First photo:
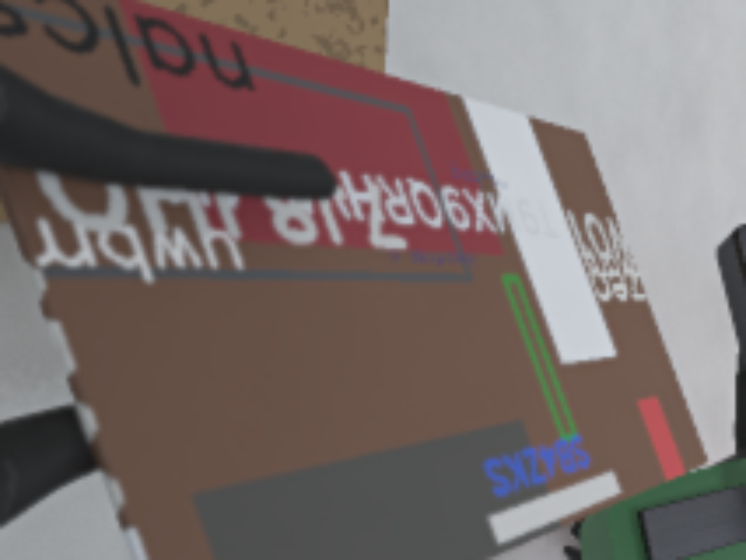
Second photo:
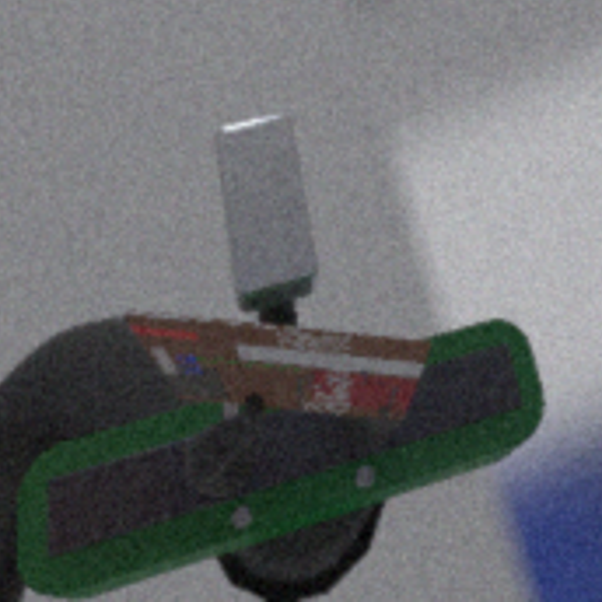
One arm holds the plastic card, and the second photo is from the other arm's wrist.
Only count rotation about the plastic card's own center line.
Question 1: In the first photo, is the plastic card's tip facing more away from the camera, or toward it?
away

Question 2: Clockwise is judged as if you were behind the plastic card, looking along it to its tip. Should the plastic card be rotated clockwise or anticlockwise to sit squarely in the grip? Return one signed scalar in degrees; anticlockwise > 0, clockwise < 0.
-20
